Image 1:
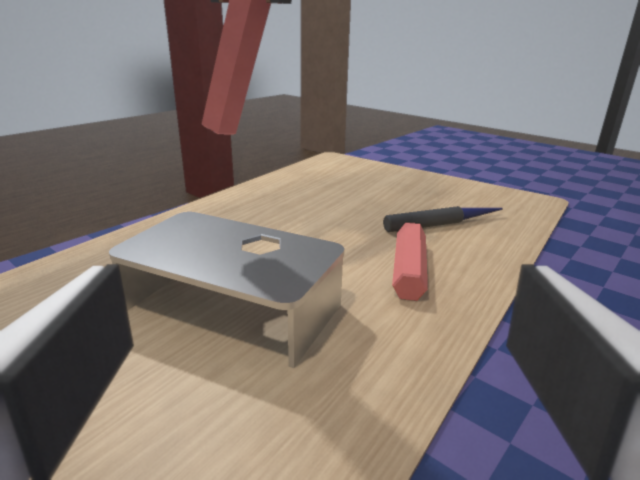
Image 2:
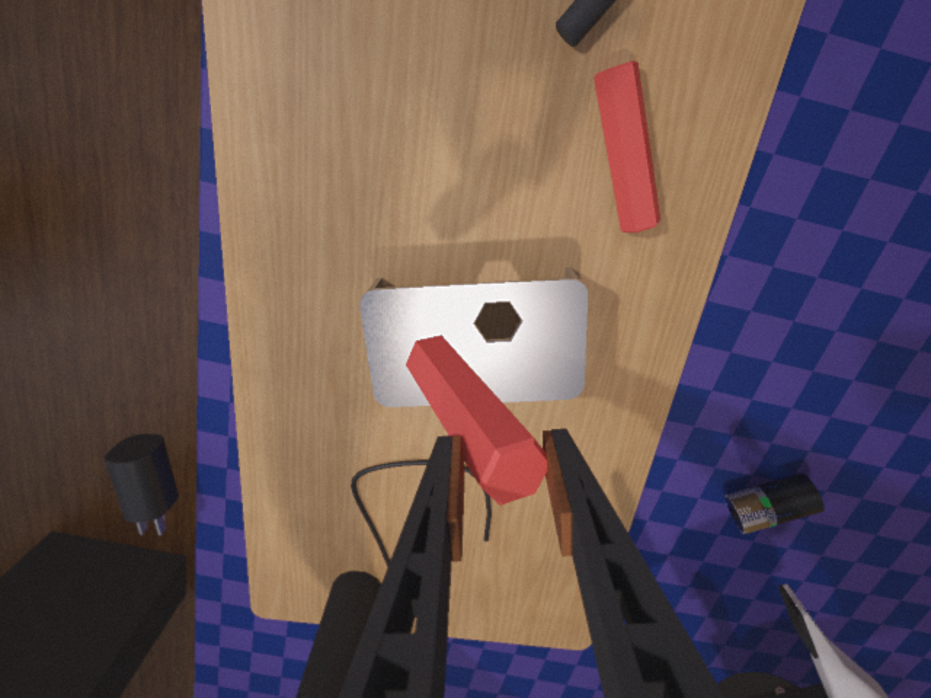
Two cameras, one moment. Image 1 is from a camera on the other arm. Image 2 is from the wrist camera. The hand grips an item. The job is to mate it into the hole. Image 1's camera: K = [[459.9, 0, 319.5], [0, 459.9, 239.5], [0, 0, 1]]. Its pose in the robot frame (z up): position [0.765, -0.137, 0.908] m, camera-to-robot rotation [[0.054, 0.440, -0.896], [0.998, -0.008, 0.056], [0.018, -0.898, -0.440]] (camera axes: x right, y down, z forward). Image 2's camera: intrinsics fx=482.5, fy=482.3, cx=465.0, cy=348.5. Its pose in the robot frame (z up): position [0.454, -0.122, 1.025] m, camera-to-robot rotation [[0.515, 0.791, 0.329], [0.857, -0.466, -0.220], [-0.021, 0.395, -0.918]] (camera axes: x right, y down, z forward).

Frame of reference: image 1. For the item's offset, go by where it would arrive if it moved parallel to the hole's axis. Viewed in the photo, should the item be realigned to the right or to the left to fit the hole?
Right
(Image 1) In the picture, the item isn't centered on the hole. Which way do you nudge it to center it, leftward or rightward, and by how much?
Rightward, 18.5 mm
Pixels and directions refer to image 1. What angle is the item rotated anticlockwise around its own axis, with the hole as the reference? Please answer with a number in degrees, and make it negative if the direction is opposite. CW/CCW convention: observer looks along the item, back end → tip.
1
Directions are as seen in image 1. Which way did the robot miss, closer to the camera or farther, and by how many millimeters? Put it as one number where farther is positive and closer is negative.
+23.7 mm
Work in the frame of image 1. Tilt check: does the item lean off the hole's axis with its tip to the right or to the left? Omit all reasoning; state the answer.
left
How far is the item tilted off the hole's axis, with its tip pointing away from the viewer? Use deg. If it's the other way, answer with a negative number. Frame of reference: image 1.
14
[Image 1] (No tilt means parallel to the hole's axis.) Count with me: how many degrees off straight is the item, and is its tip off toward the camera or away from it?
14 degrees, away from the camera.
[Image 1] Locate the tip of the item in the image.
(219, 126)
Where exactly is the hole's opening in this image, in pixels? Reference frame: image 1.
(260, 243)
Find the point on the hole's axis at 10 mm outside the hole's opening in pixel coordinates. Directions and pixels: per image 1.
(259, 227)
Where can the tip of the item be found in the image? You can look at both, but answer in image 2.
(430, 357)
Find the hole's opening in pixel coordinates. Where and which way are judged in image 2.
(498, 322)
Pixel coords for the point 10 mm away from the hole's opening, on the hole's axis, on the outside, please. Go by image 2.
(498, 329)
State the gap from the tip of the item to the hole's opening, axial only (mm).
60.6 mm
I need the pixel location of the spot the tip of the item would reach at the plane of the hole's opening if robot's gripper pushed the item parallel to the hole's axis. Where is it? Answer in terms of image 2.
(440, 308)
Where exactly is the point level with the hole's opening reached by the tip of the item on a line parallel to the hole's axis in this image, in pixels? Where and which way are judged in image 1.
(227, 228)
